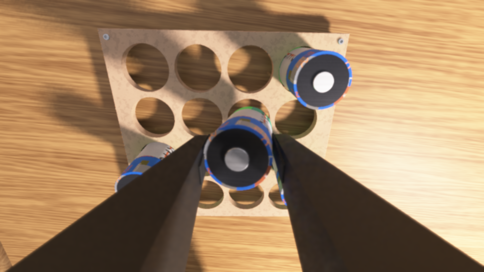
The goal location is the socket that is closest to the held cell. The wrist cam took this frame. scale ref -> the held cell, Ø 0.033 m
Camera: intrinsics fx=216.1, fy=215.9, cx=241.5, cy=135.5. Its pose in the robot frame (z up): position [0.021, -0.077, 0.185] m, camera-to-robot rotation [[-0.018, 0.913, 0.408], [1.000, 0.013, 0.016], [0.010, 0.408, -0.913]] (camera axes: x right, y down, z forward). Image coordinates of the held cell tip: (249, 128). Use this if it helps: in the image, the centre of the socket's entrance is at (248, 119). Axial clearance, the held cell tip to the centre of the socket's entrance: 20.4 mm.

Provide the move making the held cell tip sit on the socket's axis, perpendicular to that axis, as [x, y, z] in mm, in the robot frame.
[0.1, 0.2, 0.0]
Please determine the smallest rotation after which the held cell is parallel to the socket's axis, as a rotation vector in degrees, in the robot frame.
[-8, 8, 0]
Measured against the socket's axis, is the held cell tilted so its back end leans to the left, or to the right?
left
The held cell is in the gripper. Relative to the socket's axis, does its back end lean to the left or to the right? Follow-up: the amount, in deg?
left, 7°
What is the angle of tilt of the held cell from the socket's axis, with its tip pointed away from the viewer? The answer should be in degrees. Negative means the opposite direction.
9
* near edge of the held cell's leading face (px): (247, 106)
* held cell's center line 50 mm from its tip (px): (240, 151)
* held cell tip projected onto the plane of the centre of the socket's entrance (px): (248, 119)
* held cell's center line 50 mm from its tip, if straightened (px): (253, 164)
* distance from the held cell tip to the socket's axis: 0.2 mm
